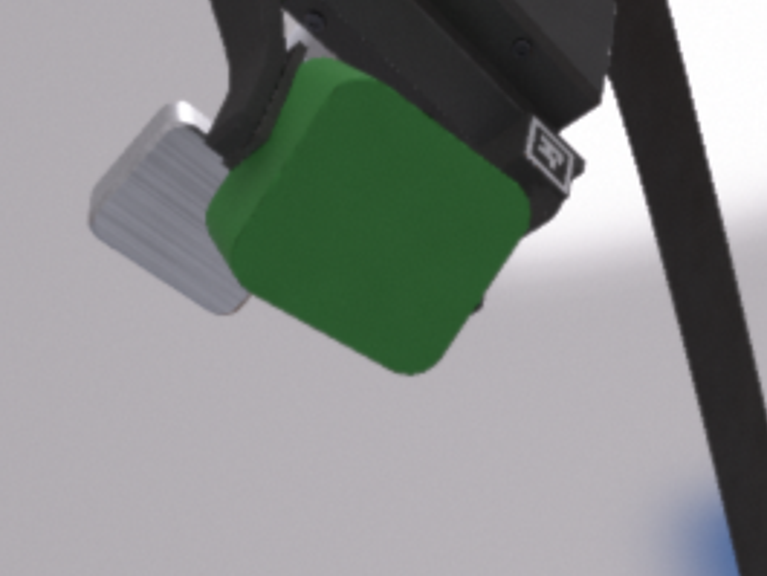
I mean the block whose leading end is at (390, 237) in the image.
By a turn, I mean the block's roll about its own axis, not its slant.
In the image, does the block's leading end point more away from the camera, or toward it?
Toward

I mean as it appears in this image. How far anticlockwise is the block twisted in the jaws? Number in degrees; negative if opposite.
+6
